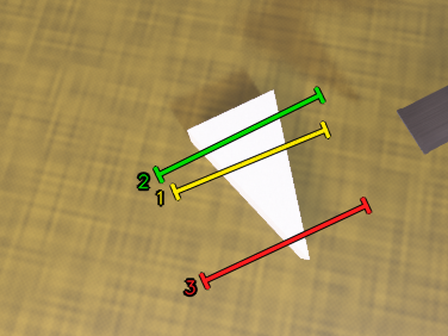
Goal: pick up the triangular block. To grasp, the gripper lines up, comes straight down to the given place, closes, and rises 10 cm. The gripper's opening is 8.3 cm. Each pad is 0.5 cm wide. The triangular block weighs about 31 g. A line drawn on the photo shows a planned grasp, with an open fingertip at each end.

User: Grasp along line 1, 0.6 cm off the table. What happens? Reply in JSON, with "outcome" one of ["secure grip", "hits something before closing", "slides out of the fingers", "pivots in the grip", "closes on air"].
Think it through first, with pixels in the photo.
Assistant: Open fingertips: [175, 192] and [325, 129]
Way in: clear.
The fingers overlap it by 1.2 cm from their tips.
Width at the pads: 3.3 cm
Once gripped, the pads press on it about 15° from head-on.
Weight: about 31 g
Center of mass: [253, 161], 0.2 cm horizontally from the middle of where it's gripped
The pads can hold that.
Answer: {"outcome": "secure grip"}
